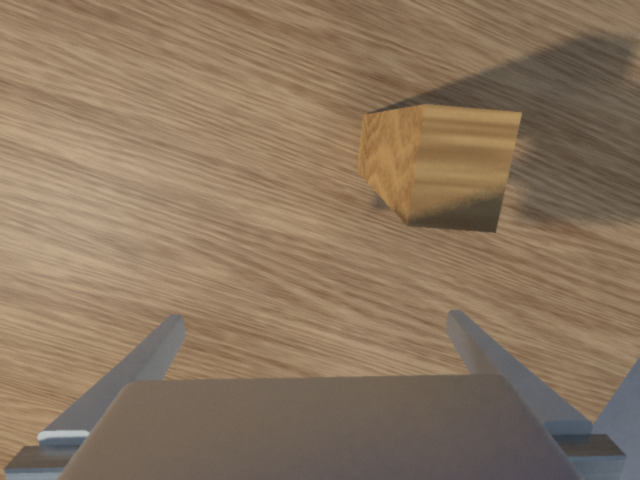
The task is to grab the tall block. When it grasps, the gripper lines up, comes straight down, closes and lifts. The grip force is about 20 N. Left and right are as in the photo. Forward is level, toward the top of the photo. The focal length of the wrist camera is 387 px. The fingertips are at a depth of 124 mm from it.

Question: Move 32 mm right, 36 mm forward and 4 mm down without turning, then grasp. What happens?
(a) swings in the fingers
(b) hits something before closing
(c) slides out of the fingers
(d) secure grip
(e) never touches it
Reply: d
